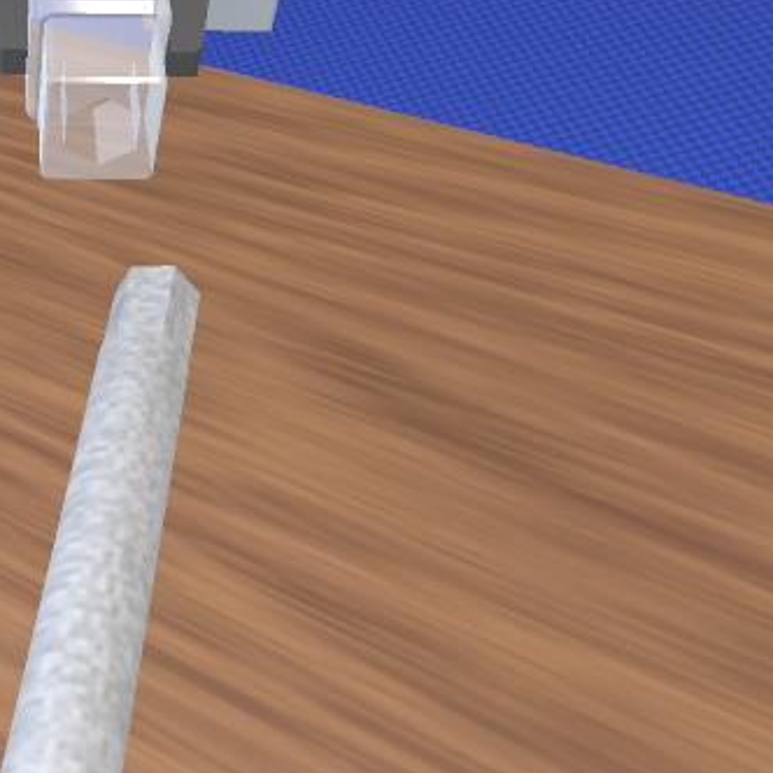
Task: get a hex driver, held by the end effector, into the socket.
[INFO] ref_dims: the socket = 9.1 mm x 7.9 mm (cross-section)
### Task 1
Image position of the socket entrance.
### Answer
(101, 132)
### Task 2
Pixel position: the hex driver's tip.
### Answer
(157, 290)
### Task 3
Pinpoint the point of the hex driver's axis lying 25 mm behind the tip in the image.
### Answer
(119, 480)
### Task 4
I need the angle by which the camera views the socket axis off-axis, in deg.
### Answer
38
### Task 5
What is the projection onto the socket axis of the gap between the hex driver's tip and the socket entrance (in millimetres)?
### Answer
19
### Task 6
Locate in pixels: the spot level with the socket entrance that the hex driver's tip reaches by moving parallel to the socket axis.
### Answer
(143, 165)
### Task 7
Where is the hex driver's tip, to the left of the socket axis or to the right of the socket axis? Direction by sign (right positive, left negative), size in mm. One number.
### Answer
4
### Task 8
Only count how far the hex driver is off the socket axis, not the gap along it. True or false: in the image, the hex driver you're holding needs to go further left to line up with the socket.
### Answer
True
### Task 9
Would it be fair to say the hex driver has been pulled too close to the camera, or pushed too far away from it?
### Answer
pushed
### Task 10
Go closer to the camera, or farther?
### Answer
Closer.
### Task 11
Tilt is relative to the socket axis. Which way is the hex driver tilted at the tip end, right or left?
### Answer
Right
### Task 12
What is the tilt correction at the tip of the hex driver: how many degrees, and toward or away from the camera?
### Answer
5° toward the camera
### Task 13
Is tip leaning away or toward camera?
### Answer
away
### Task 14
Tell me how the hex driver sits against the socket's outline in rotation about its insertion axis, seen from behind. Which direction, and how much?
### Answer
Clockwise, 17 degrees
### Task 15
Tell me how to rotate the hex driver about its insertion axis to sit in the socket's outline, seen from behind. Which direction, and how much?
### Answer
Counterclockwise, 17 degrees
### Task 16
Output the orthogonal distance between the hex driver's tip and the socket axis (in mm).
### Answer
7
